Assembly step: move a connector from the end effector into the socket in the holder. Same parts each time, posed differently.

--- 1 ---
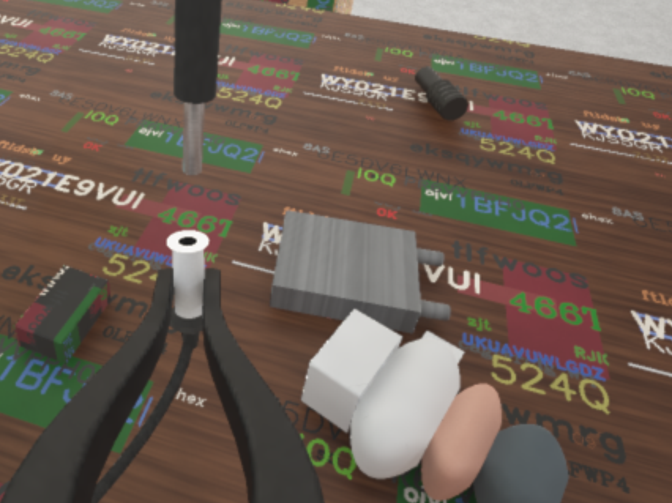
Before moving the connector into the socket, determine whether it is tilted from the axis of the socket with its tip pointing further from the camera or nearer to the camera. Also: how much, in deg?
further, 11 deg
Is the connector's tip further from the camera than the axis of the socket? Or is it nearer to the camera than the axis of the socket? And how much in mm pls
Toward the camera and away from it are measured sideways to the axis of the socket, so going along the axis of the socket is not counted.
nearer, 4.9 mm
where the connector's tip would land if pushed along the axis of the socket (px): [193, 252]

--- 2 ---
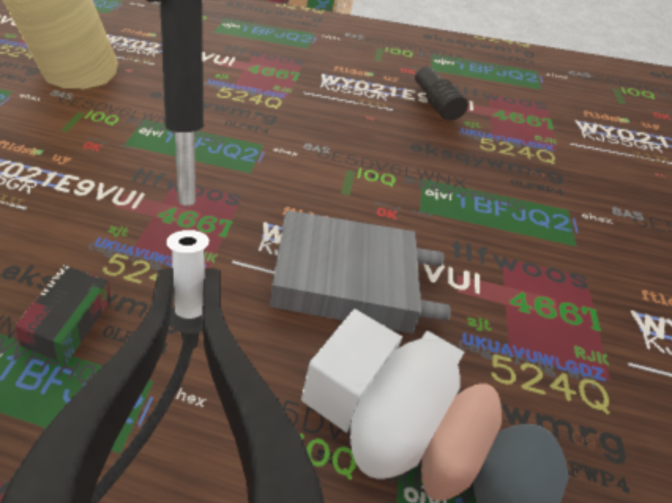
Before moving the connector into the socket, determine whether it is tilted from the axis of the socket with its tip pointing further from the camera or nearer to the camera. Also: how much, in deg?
0 deg
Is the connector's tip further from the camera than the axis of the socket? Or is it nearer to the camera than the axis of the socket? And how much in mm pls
0.0 mm
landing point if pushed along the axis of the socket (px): [187, 241]

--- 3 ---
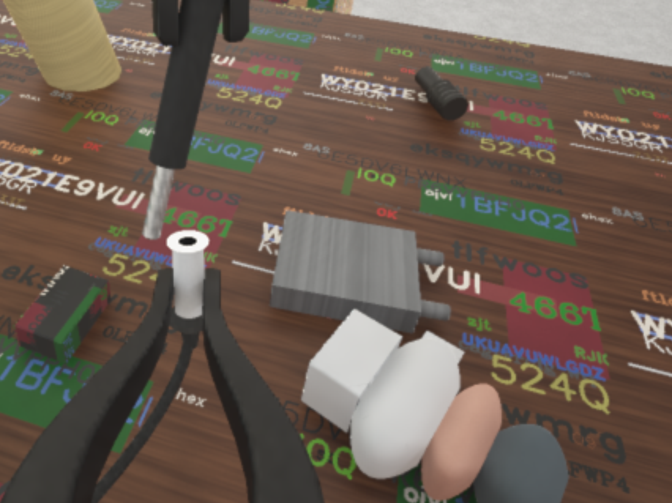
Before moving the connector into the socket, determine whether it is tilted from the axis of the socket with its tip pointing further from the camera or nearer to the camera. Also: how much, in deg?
nearer, 3 deg
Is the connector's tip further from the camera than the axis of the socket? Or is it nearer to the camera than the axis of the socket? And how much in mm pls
nearer, 2.6 mm
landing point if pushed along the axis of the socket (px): [151, 249]

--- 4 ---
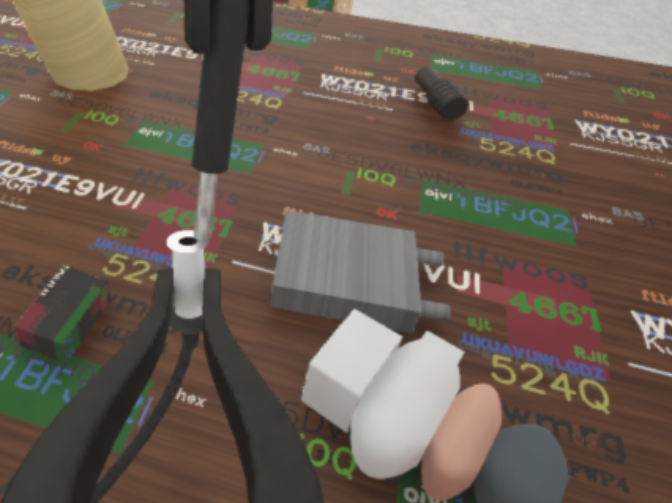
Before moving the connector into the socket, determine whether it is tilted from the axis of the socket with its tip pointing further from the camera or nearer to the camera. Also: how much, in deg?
0 deg
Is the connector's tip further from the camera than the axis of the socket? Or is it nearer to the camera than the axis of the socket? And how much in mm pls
further, 0.8 mm
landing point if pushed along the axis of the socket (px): [201, 239]

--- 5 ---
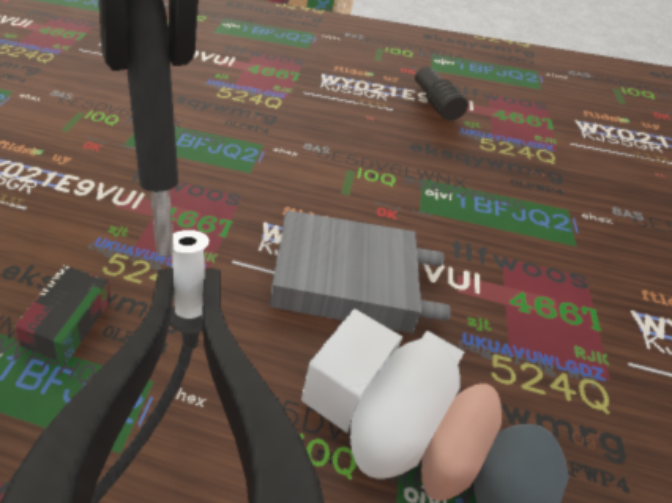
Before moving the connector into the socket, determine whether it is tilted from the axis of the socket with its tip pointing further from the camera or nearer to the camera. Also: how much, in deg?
further, 4 deg
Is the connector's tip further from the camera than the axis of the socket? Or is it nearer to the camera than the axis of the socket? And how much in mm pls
nearer, 5.0 mm
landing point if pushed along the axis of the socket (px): [165, 254]

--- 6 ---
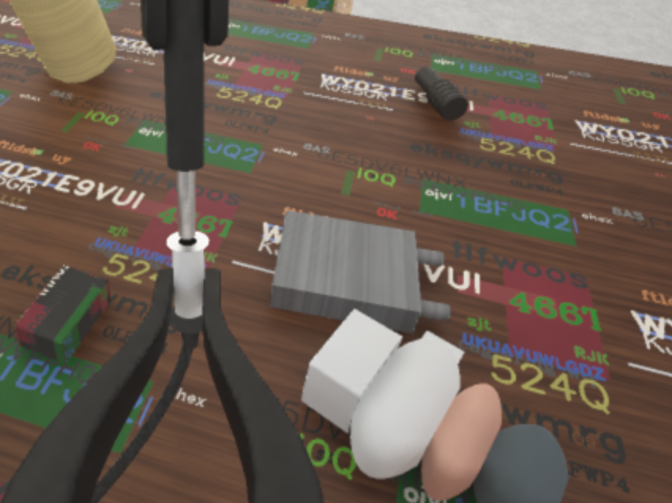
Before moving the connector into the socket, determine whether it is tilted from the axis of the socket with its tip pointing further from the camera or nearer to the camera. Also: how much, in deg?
0 deg
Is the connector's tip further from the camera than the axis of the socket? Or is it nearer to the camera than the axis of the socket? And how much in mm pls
0.0 mm
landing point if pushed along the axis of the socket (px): [187, 241]

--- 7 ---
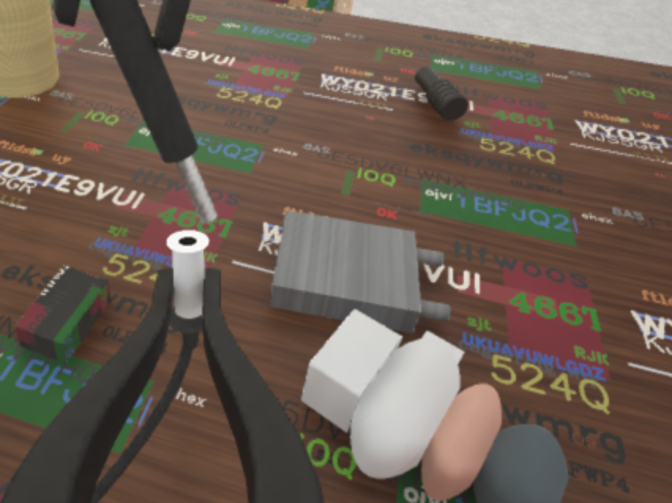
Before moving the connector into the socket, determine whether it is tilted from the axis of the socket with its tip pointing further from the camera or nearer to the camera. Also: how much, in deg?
further, 6 deg
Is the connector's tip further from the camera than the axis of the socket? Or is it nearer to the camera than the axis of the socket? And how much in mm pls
nearer, 0.6 mm
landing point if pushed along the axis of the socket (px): [209, 242]

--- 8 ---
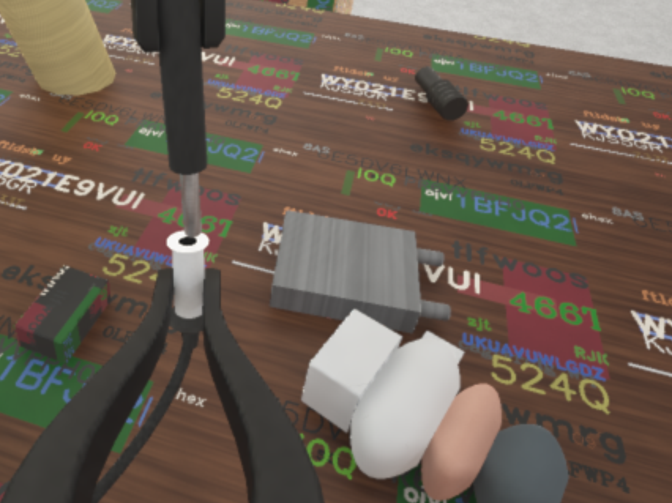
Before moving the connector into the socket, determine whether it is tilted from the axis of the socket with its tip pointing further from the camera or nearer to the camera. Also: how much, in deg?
further, 7 deg
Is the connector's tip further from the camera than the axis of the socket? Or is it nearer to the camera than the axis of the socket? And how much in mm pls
nearer, 1.2 mm
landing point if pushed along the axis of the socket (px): [193, 243]
